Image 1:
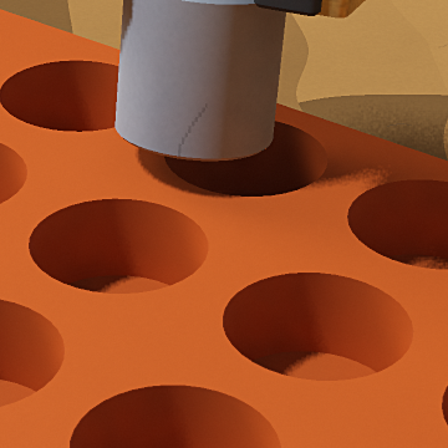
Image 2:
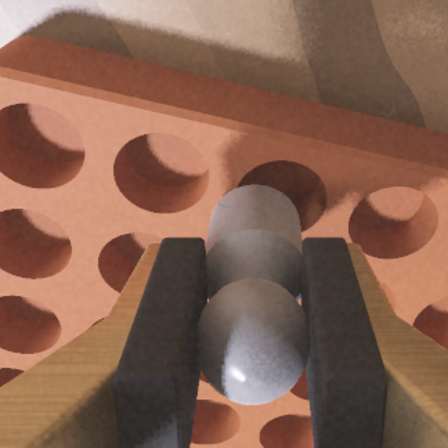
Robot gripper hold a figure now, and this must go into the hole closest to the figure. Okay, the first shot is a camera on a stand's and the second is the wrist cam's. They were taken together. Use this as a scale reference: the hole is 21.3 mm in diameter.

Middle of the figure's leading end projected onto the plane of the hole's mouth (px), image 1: (192, 160)
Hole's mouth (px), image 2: (280, 200)
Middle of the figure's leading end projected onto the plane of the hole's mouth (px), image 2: (255, 214)
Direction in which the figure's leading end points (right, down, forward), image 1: [-0.09, 0.90, 0.44]
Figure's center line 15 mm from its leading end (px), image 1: (203, 19)
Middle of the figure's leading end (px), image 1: (193, 134)

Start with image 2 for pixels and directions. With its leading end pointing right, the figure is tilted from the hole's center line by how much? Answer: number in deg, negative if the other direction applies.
0

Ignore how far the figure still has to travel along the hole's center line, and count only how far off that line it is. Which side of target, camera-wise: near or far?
Far.

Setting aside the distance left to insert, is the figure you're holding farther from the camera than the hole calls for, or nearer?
Farther
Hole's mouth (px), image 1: (245, 155)
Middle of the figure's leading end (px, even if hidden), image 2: (255, 224)
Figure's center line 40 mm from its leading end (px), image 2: (252, 358)
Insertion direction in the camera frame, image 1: [-0.04, 0.82, 0.57]

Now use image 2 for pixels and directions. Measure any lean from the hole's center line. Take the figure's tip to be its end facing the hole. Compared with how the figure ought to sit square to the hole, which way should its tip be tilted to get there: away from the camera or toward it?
Toward it
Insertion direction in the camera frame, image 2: [-0.01, -0.43, 0.90]

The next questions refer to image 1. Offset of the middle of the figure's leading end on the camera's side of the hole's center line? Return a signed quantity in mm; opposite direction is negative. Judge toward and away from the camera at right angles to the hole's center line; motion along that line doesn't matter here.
2.0
